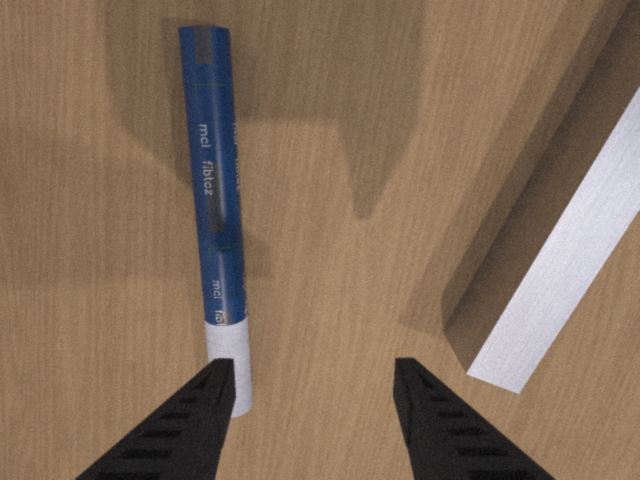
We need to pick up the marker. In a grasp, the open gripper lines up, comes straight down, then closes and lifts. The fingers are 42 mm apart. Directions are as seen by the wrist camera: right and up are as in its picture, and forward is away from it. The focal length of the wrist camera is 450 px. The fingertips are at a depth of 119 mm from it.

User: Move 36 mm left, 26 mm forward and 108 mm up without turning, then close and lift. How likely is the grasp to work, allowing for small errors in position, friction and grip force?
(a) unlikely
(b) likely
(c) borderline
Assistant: c

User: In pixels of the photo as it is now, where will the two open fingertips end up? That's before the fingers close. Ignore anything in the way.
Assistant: (139, 18) and (269, 18)

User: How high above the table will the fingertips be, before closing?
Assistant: 4 mm

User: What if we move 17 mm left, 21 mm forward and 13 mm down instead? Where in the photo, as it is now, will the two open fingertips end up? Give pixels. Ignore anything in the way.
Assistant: (193, 399) and (327, 398)

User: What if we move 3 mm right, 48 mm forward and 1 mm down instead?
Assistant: (268, 341) and (381, 340)
